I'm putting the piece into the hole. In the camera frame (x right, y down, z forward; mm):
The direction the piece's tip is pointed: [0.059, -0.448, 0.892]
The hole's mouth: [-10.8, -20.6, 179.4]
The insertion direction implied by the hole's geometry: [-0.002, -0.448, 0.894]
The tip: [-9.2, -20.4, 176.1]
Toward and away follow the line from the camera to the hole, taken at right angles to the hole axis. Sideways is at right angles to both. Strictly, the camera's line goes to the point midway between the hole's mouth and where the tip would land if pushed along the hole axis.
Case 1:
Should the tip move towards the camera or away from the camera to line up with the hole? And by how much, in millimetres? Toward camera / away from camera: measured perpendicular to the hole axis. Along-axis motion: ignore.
away, 1 mm

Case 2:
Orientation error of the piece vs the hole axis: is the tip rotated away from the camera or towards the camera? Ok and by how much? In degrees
towards, 1°

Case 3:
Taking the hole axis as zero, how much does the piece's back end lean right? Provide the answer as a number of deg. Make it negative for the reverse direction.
-3

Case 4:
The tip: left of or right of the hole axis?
right
